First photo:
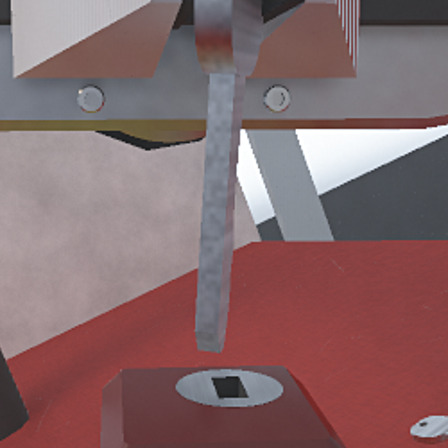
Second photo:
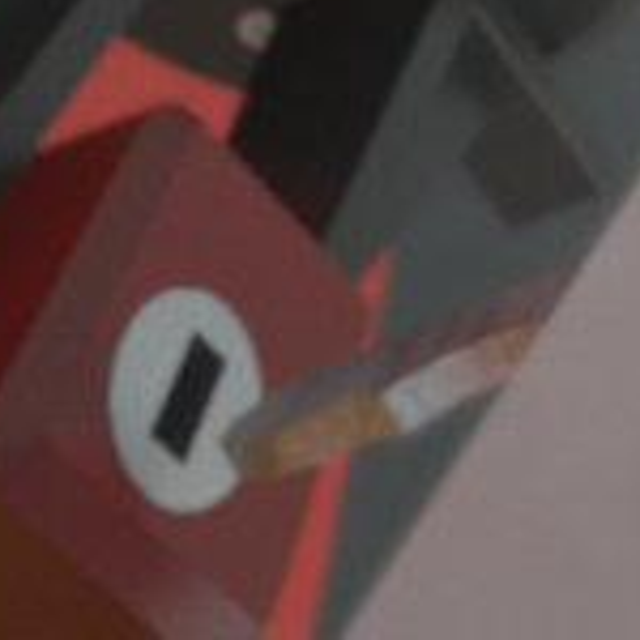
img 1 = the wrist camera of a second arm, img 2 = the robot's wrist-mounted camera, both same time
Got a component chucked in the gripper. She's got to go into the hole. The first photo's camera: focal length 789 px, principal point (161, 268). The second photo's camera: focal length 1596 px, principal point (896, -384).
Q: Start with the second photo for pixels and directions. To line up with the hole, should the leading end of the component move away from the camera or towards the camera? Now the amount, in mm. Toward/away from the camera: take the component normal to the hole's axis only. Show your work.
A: The second photo: leading end at (236, 449), hole at (189, 396)
The first photo: leading end at (210, 348), hole at (229, 387)
Let g be the gap along the axis, d the offset away from the second photo's camera, and s the offset downward in the second photo
s ≈ 3.6 mm
In the second photo it looks 2.0 mm out along the axis: 0.76 g + 0.65 d - 0.01 s = 2.0
In the first photo it looks 4.4 mm out along the axis: 0.94 g - 0.27 d + 0.21 s = 4.4
Solving: g = 3.6 mm, d = -1.0 mm
So: Away, 1.0 mm
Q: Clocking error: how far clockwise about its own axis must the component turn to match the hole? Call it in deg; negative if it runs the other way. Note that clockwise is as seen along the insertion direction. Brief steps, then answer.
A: Across its leading end, its midline runs from (225, 430) to (247, 468)
Matched to the hole, that would run from (221, 436) to (251, 462)
So it's rolled about 20° clockwise
So: -20
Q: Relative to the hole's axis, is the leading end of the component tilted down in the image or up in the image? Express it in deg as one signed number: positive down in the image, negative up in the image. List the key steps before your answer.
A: Leading end at (236, 449)
20 mm back along its center line: (528, 332)
If it were straight, that would be at (534, 355)
The difference has a component of 24.3 px up in the image
At about 19.24 px/mm, that's 24.3 / 19.24 = 1.3 mm
Its tail end leans asin(1.3 / 20) = 4° that way, so its leading end points down in the image
So: 4
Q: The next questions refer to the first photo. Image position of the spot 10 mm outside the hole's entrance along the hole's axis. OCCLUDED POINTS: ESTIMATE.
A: (230, 302)
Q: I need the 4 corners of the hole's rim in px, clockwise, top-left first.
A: (210, 377), (239, 376), (249, 398), (218, 398)
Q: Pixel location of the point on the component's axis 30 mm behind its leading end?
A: (227, 88)
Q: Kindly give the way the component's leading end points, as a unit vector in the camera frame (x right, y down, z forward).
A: [-0.05, 0.97, 0.24]
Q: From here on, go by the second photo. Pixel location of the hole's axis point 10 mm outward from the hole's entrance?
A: (329, 350)
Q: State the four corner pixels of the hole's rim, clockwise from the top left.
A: (194, 328), (227, 361), (183, 467), (147, 434)
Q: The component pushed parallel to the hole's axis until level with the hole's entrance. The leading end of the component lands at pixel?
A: (185, 465)
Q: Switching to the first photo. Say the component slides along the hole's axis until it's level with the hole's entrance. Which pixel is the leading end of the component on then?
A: (210, 378)
